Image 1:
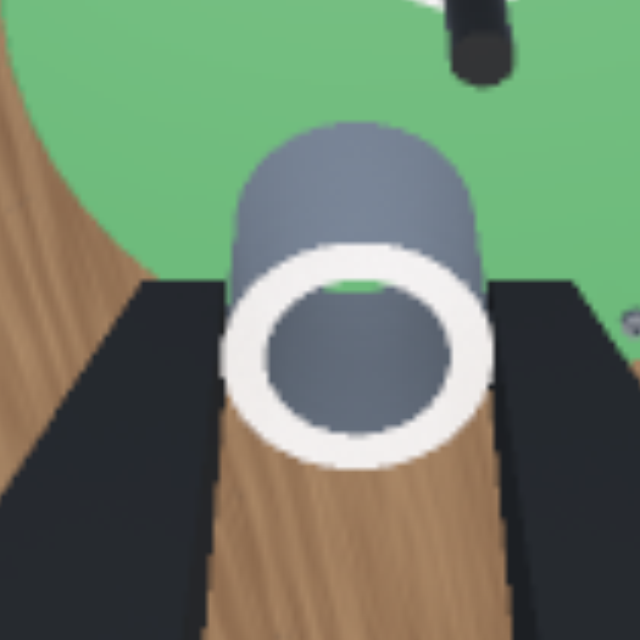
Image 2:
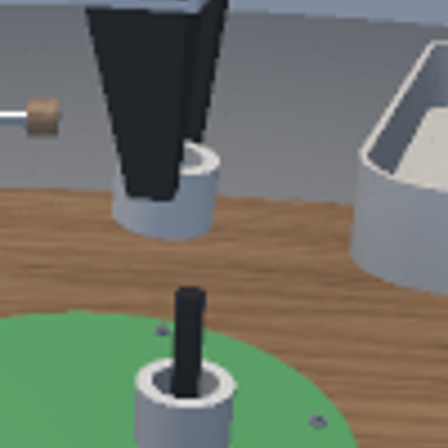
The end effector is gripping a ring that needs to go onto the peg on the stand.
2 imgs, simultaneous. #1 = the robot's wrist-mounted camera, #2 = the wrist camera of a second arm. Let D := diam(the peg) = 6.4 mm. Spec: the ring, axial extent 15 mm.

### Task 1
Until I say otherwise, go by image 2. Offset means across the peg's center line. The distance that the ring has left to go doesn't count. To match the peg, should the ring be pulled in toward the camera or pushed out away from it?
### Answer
Pulled in

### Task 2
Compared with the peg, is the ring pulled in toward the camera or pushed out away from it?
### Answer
Pushed out

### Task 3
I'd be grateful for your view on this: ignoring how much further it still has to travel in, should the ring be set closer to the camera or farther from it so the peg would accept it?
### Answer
closer

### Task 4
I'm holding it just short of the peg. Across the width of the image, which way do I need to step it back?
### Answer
To the right.

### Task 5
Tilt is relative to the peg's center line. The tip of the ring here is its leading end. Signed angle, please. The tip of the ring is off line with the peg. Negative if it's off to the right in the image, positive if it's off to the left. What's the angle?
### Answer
4.4°

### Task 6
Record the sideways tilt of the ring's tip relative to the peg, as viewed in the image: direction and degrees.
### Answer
Left, 4.4°
